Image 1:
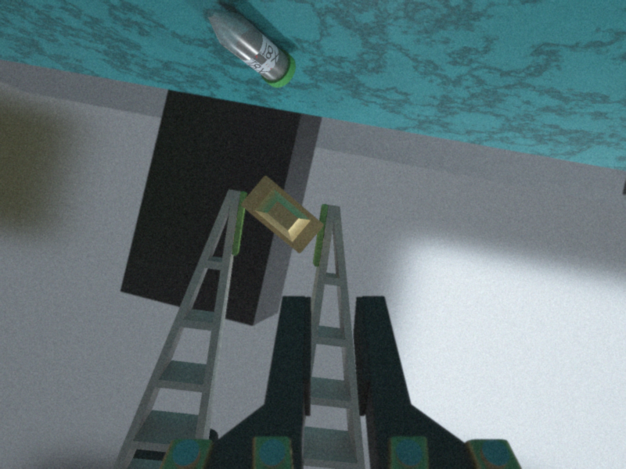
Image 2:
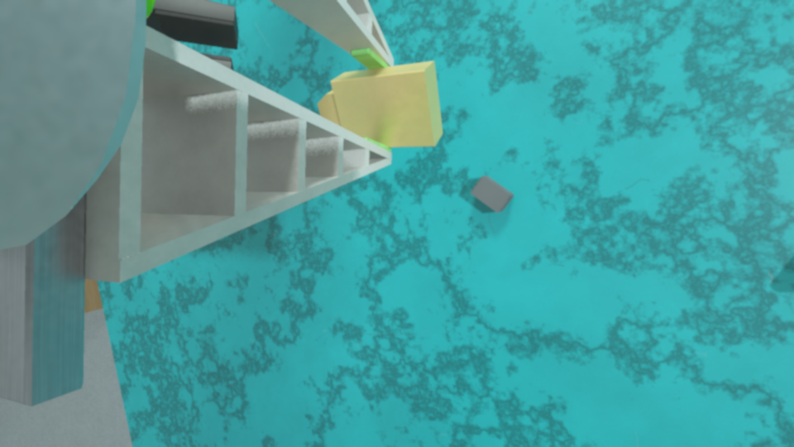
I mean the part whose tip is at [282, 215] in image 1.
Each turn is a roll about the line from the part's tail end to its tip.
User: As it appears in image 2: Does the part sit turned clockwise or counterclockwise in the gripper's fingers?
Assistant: Counterclockwise
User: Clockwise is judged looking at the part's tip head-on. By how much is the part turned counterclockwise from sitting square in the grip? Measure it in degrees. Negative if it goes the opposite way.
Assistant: -32
